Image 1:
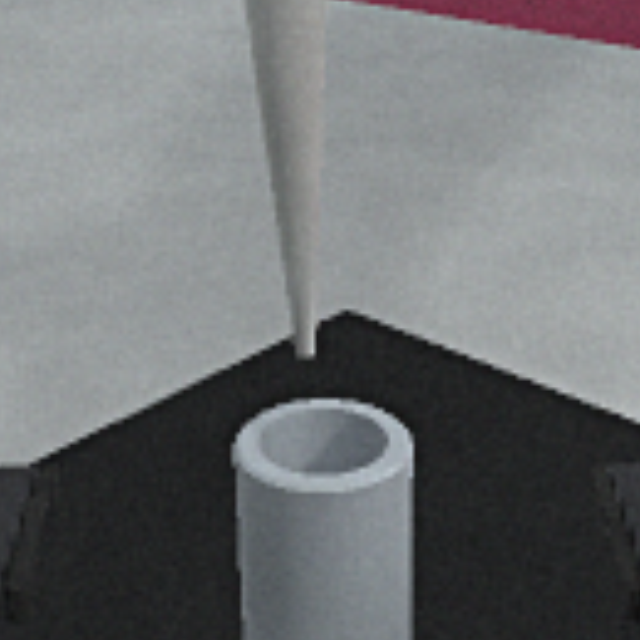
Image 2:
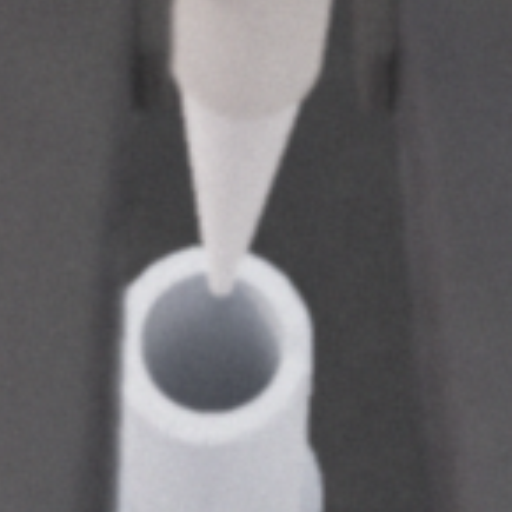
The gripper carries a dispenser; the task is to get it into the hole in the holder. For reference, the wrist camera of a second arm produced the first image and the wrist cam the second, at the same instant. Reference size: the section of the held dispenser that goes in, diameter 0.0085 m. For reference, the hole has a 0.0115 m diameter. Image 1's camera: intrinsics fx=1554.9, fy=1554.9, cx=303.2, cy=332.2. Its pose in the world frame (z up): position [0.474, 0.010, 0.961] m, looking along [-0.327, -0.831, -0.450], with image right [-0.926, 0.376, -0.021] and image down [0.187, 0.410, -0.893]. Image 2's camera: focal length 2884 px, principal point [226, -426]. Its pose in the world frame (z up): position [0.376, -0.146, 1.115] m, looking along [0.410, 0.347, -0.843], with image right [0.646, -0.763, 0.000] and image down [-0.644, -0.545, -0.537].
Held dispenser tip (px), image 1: [305, 353]
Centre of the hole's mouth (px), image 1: [323, 440]
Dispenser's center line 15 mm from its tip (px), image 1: [295, 187]
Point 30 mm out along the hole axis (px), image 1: [317, 114]
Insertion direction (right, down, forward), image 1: [0.02, 0.89, 0.45]
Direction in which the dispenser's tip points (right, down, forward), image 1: [0.05, 0.90, 0.43]
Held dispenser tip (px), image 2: [221, 284]
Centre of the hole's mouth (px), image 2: [212, 342]
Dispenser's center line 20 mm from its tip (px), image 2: [231, 191]
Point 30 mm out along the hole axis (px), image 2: [210, 208]
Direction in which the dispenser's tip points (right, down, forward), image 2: [-0.04, 0.54, 0.84]
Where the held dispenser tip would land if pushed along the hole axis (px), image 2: [221, 323]
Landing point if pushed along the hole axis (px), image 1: [307, 446]
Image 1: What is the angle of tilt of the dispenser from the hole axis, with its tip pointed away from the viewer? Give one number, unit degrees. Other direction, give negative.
-1
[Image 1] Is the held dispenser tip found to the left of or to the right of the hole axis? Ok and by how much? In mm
1.4 mm left
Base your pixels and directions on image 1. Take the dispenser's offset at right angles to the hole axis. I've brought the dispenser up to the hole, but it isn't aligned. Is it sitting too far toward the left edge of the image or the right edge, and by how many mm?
The left edge, 1.4 mm
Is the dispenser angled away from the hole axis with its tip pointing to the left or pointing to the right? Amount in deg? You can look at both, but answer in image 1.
2° right
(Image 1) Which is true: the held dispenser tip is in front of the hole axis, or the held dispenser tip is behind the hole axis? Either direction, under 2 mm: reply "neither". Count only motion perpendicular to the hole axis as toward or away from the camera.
neither
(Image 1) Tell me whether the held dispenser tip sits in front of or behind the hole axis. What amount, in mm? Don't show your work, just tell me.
1.0 mm in front
